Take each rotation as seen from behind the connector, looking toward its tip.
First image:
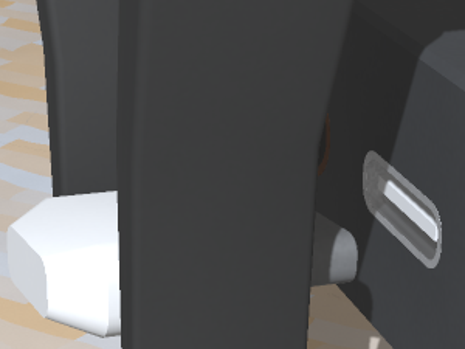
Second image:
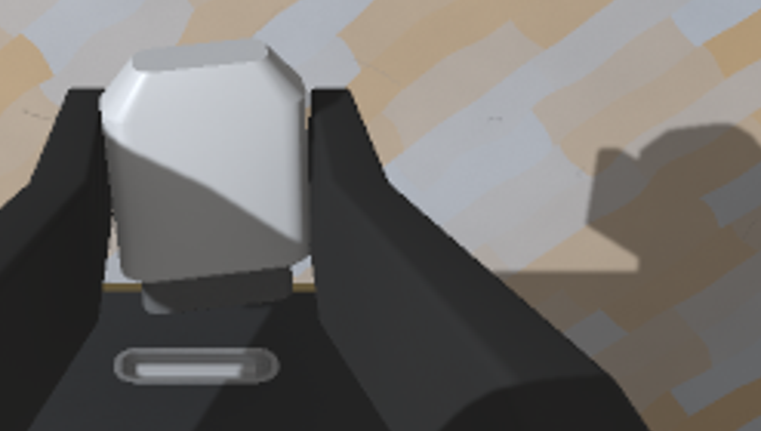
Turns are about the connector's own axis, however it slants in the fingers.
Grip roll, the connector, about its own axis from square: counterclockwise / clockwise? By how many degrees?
counterclockwise, 6.3 degrees
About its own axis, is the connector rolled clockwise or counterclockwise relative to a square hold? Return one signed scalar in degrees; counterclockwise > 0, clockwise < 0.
+6.3
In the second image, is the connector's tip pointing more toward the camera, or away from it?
away
